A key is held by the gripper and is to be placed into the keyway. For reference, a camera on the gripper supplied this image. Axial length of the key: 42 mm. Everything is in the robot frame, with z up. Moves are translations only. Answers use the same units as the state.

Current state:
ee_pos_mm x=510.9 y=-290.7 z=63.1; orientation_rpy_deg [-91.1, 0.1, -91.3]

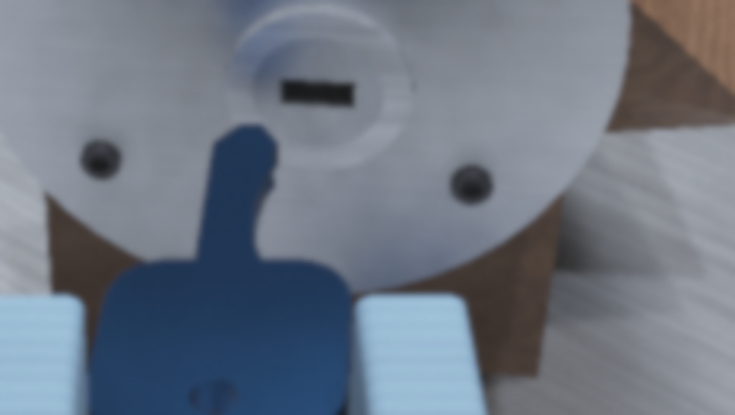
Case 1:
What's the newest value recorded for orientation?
[-91.1, 0.1, -91.3]
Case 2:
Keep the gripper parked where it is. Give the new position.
x=510.9 y=-290.7 z=63.1
